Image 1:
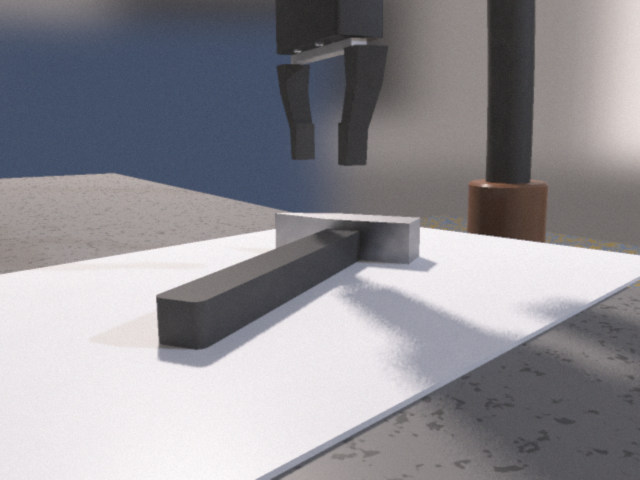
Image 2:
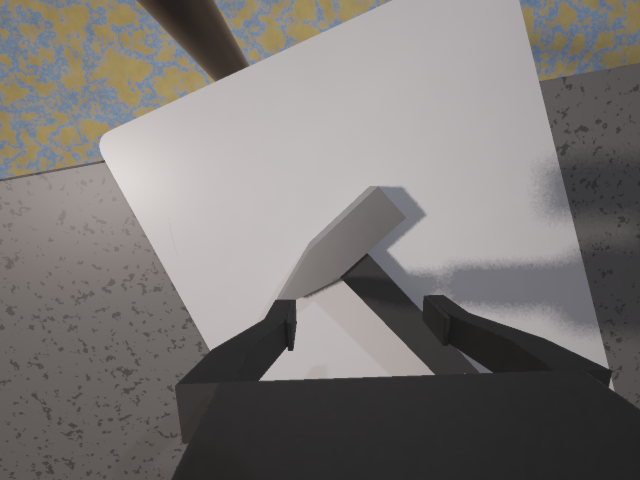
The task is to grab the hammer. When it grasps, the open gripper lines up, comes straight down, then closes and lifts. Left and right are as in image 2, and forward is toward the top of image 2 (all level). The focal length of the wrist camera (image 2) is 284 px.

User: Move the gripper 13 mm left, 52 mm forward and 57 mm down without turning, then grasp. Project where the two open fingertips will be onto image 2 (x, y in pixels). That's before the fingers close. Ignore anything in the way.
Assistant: (281, 201) and (377, 199)

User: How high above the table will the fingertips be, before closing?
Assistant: 7 mm

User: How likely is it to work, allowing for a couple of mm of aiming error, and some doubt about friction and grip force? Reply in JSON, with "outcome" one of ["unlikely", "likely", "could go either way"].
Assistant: {"outcome": "unlikely"}
